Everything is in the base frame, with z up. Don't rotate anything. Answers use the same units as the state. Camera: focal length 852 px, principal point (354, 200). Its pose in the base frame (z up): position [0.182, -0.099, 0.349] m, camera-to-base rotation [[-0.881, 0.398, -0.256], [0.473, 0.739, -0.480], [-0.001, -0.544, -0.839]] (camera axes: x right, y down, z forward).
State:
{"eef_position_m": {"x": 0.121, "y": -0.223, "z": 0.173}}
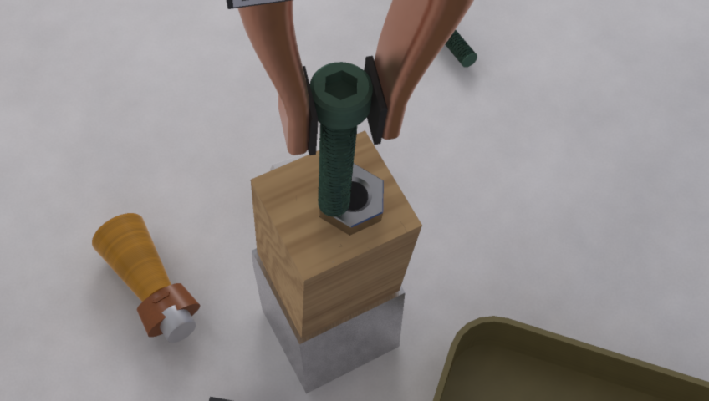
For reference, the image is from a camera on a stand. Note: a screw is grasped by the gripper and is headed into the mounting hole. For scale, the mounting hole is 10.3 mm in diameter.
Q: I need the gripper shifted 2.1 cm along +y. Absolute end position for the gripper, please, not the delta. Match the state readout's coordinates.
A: {"x": 0.121, "y": -0.202, "z": 0.173}

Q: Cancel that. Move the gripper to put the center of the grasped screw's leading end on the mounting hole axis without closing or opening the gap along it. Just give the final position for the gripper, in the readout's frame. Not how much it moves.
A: {"x": 0.113, "y": -0.225, "z": 0.173}
